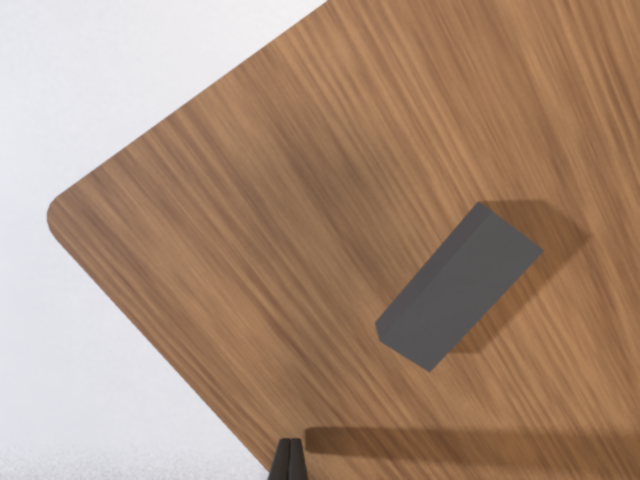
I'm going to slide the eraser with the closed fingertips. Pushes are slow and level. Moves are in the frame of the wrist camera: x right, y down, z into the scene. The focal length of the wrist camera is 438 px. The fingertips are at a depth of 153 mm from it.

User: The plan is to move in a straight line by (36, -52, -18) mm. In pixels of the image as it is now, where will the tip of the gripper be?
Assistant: (405, 307)

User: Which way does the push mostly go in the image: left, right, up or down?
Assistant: up

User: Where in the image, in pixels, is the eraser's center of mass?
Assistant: (453, 289)

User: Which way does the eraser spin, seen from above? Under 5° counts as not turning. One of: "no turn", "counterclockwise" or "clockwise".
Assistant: clockwise
